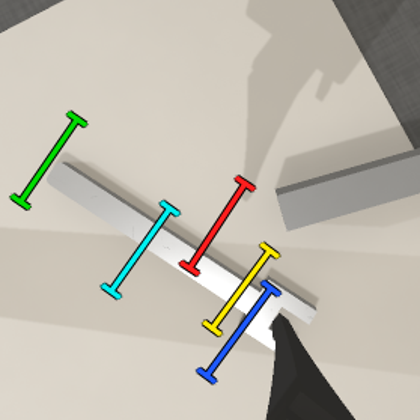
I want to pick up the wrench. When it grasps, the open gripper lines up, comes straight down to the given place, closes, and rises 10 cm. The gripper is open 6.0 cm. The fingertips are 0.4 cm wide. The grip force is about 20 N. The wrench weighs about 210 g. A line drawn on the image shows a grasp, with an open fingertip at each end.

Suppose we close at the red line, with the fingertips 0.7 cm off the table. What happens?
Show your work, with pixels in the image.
Open fingertips: (189, 268) and (245, 183)
Way in: a finger hits the wrench at (186, 268).
Answer: A finger hits the wrench on the way in.
